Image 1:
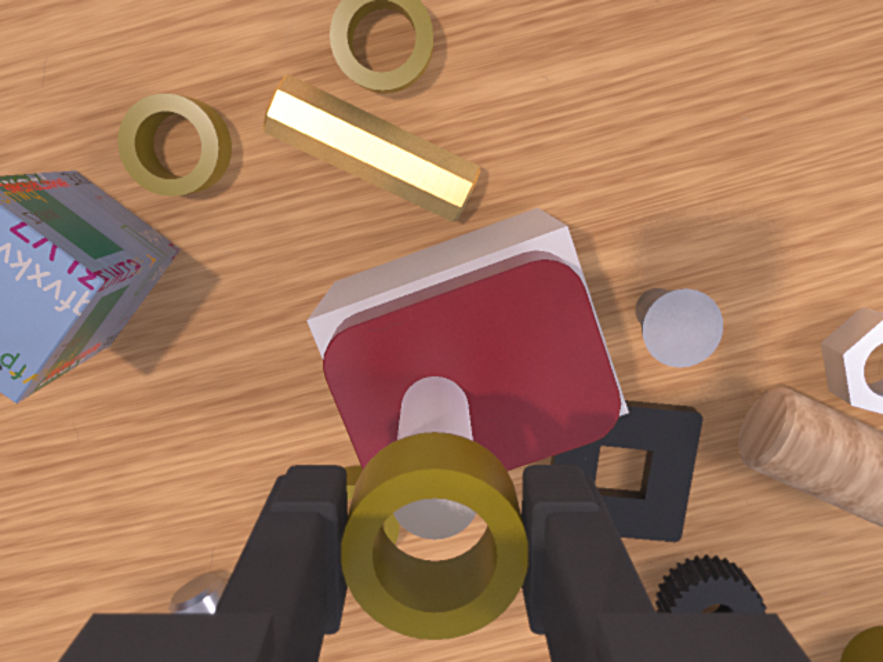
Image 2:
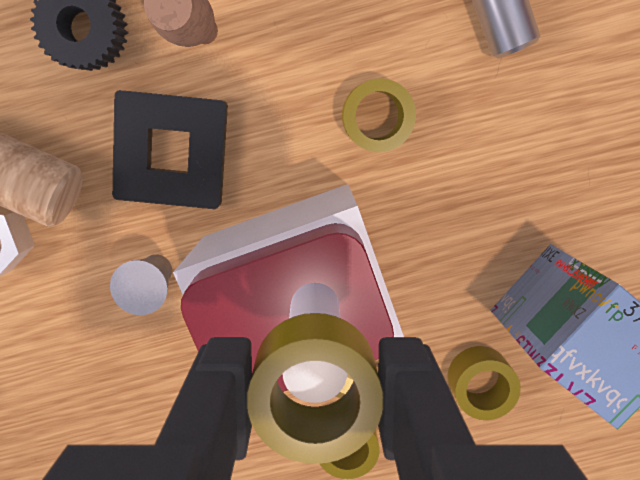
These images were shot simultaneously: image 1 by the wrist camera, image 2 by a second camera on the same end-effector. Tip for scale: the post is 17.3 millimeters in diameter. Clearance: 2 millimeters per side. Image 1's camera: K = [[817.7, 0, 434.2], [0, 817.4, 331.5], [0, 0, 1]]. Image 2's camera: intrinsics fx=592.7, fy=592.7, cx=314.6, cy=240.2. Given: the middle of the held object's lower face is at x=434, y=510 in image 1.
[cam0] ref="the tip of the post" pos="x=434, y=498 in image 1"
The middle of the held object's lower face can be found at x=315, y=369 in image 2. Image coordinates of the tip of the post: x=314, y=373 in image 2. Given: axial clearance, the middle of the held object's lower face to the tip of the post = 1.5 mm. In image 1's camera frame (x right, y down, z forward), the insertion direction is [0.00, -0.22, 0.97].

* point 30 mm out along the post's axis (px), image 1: x=434, y=579
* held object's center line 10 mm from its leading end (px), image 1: x=434, y=534
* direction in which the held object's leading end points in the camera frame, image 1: [0.00, -0.23, 0.97]
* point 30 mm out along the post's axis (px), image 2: x=314, y=433
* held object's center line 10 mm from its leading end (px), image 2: x=315, y=387
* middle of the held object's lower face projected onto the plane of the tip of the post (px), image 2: x=315, y=367
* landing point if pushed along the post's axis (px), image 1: x=434, y=506
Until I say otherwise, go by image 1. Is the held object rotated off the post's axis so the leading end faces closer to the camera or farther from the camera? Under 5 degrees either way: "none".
none
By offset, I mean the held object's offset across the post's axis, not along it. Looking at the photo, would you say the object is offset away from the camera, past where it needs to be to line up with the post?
Yes
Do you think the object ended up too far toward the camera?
No
